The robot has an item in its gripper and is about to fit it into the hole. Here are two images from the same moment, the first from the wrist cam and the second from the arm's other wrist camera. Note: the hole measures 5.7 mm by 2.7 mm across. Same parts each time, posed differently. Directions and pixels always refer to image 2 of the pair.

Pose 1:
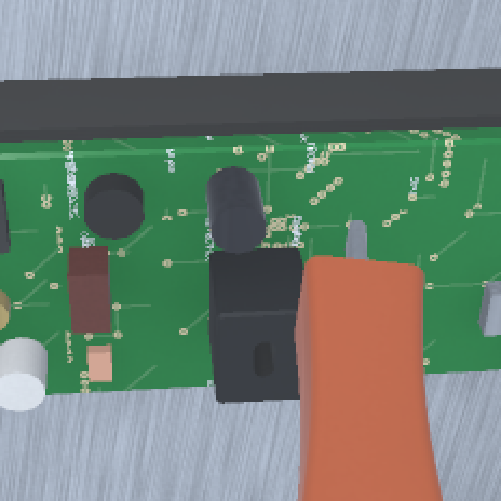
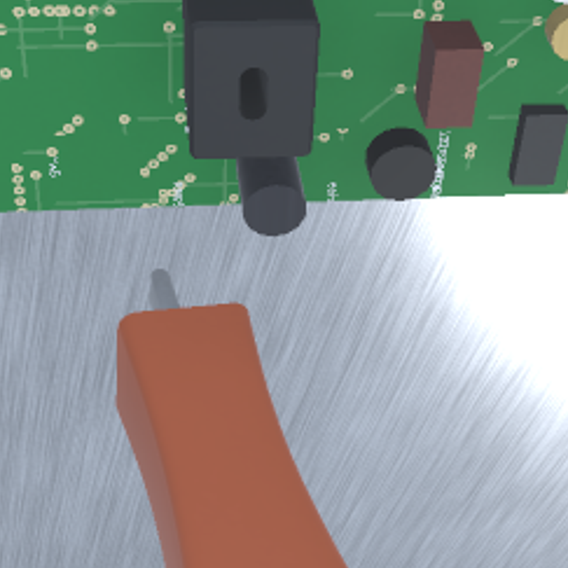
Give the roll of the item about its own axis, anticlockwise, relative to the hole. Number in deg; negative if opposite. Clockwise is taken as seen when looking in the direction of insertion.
-3.5
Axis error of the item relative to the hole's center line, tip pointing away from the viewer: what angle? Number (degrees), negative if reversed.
2.3
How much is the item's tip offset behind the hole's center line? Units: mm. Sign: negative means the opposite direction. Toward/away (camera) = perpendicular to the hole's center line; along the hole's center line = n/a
19.9
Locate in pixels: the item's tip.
[158, 285]
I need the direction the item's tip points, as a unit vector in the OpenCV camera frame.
[-0.26, -0.57, 0.78]

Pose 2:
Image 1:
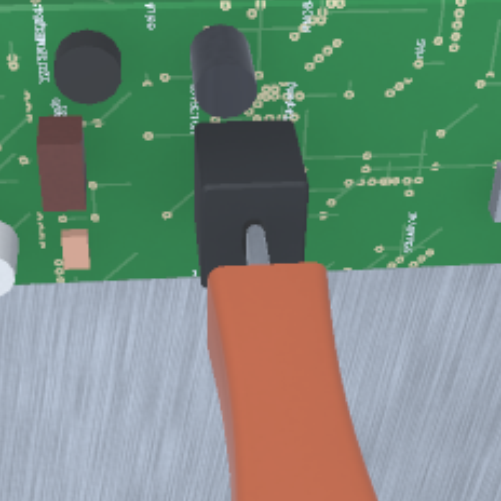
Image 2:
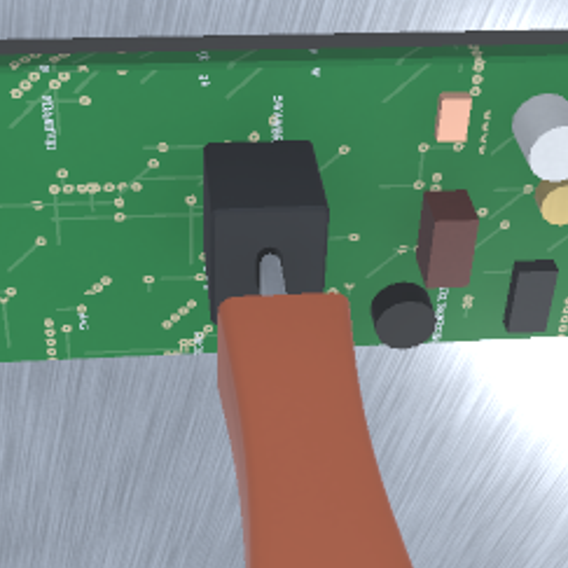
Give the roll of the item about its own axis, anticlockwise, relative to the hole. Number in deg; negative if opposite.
0.0
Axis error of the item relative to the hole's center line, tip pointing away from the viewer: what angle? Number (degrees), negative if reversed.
0.0
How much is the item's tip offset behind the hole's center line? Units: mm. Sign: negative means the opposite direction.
0.0
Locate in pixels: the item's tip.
[269, 270]
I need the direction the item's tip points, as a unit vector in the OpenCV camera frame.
[-0.11, -0.59, 0.80]

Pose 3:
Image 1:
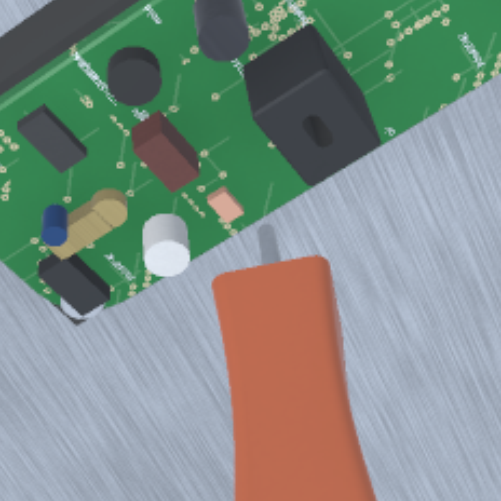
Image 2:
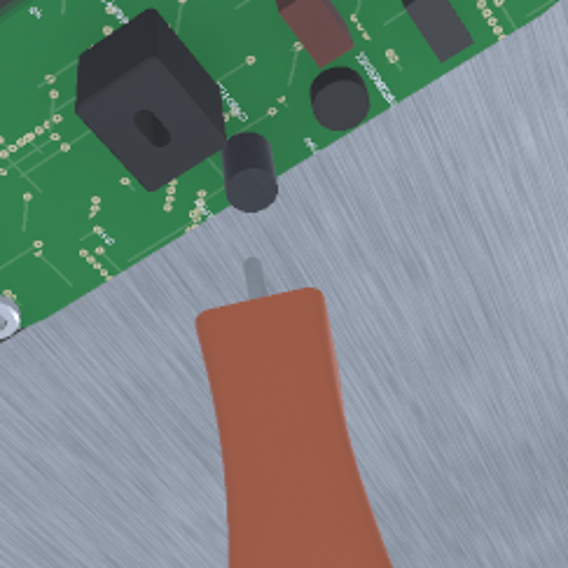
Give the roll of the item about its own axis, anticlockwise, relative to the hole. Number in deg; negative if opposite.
-23.4
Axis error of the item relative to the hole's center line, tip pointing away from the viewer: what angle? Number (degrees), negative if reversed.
0.4
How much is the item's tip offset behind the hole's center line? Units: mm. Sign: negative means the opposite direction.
3.0
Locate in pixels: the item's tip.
[254, 272]
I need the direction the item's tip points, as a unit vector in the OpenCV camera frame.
[-0.13, -0.59, 0.80]

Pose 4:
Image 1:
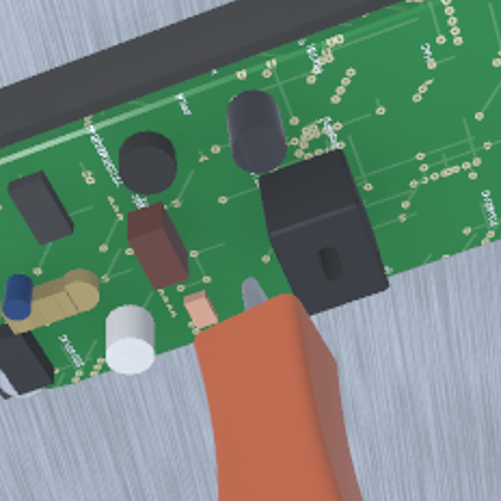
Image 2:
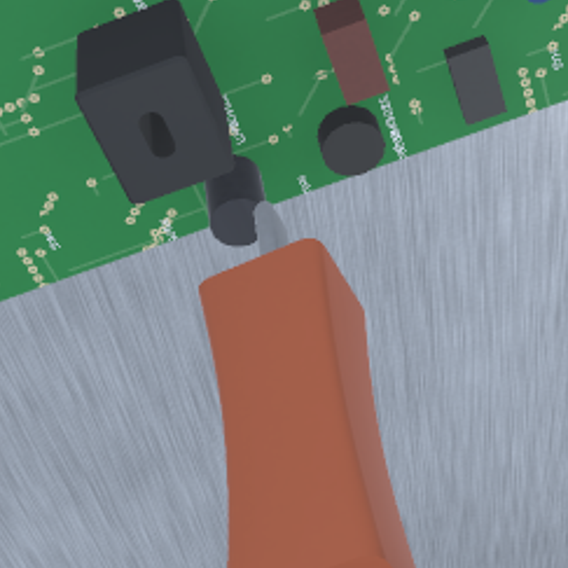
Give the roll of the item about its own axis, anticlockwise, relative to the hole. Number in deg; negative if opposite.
6.2
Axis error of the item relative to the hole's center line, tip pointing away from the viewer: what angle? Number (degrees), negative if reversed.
-5.1
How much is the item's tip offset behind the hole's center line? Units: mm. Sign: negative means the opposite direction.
5.1
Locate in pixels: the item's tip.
[269, 215]
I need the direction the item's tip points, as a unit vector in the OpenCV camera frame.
[-0.11, -0.68, 0.73]

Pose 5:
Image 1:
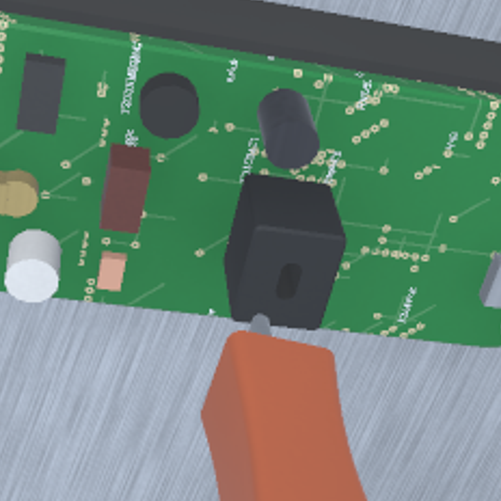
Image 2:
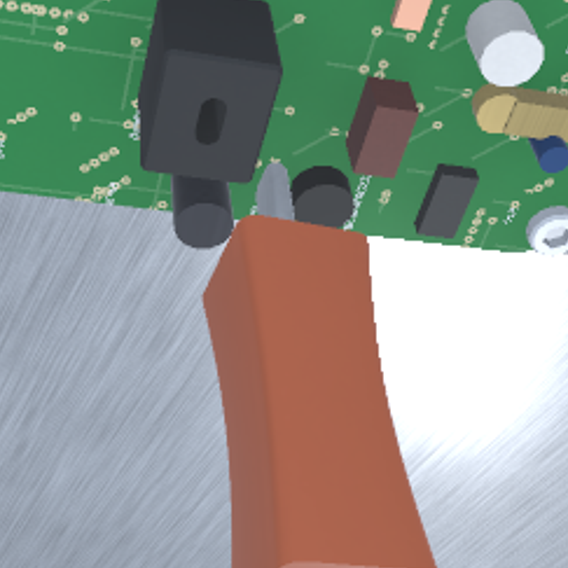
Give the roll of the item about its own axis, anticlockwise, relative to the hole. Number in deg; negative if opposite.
-5.5
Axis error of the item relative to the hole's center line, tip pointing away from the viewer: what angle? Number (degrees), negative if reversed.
-6.5
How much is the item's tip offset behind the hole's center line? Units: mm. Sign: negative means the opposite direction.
0.8
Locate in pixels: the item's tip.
[270, 177]
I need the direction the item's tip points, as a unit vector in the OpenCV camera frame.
[-0.10, -0.74, 0.67]

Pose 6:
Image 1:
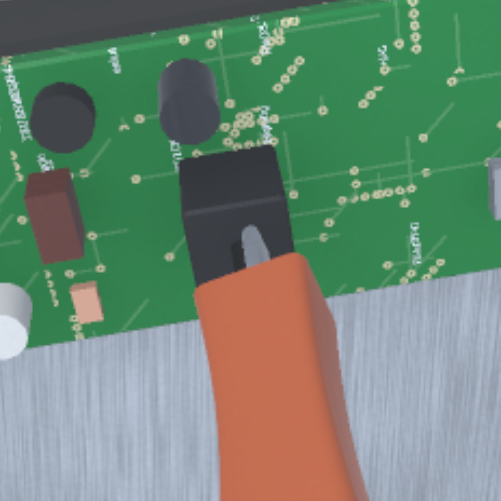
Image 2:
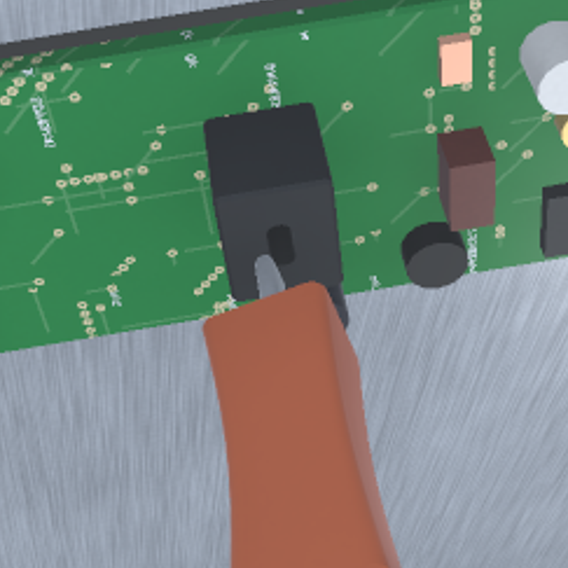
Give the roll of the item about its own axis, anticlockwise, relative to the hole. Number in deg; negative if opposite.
13.0
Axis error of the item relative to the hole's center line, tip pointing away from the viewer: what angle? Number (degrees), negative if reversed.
6.8
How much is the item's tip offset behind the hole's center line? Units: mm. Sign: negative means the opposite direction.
2.8
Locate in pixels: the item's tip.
[269, 270]
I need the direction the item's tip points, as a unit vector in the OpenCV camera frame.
[-0.11, -0.59, 0.80]
